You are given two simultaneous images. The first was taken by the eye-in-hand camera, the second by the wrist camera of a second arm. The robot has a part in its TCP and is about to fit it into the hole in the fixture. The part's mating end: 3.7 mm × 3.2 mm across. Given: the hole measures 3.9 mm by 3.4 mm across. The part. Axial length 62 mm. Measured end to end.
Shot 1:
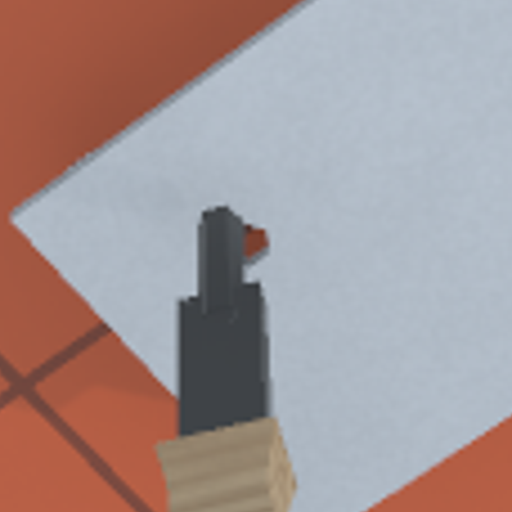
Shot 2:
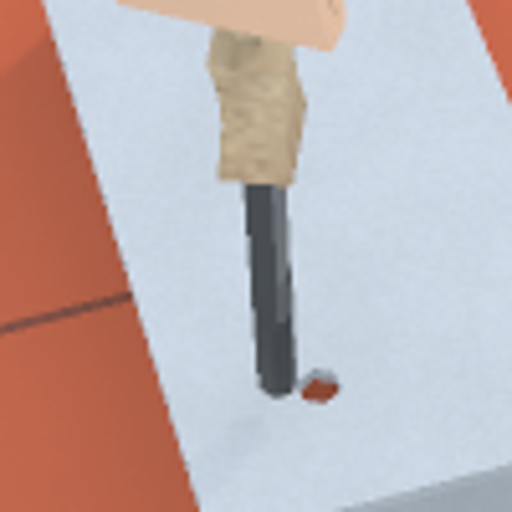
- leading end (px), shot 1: (220, 224)
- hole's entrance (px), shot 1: (246, 245)
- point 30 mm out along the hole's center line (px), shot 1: (257, 449)
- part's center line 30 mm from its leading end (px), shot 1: (225, 445)
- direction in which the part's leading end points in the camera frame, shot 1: [-0.03, -0.53, 0.84]
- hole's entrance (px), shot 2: (319, 386)
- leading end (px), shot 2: (278, 382)
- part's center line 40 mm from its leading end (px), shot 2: (257, 74)
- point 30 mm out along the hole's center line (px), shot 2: (294, 161)
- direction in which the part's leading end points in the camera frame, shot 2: [0.01, 0.54, 0.84]
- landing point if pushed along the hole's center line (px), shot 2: (279, 395)
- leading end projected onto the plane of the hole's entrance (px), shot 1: (219, 212)

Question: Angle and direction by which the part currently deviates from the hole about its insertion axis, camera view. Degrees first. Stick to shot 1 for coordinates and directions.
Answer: 23° clockwise

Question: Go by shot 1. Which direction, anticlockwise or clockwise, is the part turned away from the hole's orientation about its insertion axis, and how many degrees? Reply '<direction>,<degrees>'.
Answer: clockwise,23

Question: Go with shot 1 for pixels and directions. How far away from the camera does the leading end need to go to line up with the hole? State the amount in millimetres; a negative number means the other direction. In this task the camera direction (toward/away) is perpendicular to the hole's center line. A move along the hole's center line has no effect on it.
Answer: 3

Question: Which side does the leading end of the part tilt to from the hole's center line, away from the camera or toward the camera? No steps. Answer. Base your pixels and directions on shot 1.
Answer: toward

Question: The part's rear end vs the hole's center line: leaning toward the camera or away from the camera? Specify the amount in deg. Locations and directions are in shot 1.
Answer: away, 2 degrees

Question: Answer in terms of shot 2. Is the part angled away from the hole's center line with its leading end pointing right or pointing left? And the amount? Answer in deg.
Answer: left, 2 degrees

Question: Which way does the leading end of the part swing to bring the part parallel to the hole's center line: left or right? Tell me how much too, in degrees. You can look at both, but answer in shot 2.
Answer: right, 2 degrees

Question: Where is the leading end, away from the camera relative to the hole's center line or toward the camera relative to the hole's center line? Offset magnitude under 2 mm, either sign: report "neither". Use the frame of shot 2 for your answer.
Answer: neither
